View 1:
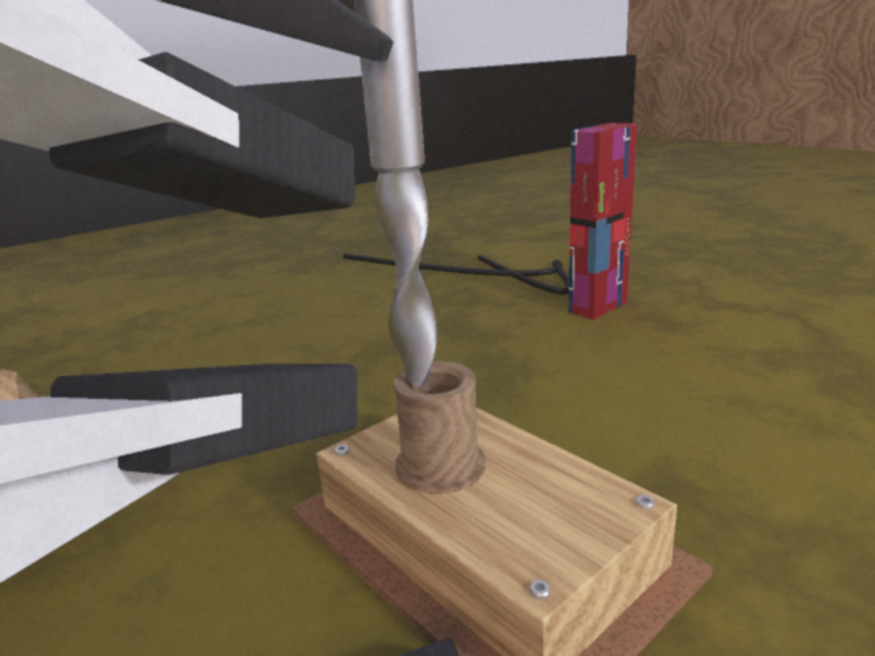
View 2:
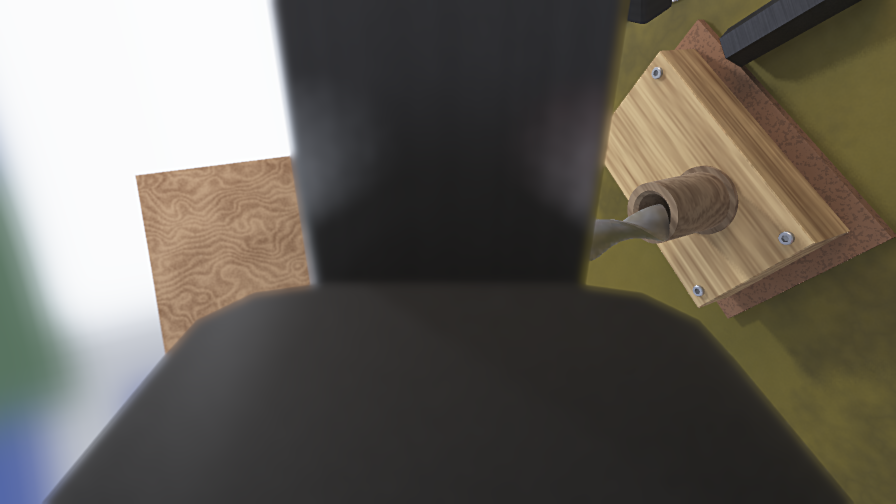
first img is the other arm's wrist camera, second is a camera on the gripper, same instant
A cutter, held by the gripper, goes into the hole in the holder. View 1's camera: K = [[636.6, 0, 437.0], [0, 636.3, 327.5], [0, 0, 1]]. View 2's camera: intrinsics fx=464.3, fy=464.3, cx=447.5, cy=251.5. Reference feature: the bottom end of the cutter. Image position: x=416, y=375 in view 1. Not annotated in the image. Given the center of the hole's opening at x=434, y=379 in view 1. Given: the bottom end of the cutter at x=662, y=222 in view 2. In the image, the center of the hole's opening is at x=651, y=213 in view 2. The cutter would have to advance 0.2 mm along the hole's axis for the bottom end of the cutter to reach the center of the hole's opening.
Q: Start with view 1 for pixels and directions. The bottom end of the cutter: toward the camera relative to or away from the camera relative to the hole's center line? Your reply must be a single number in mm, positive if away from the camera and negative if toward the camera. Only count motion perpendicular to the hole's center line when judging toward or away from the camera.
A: +2.7

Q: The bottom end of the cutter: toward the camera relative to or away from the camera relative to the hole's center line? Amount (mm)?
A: Away, 2.7 mm
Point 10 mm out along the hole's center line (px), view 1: x=431, y=344
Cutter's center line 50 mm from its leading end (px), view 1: x=400, y=187
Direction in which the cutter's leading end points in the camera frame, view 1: [0.07, 0.92, 0.40]
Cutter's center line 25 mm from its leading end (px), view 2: x=606, y=236
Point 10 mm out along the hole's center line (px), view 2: x=629, y=218
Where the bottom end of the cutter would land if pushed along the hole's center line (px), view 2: x=662, y=222
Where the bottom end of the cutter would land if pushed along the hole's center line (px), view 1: x=416, y=376

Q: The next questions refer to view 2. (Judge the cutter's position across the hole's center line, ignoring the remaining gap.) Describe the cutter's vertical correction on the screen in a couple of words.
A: Move it up

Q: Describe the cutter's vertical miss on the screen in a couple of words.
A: Too far down
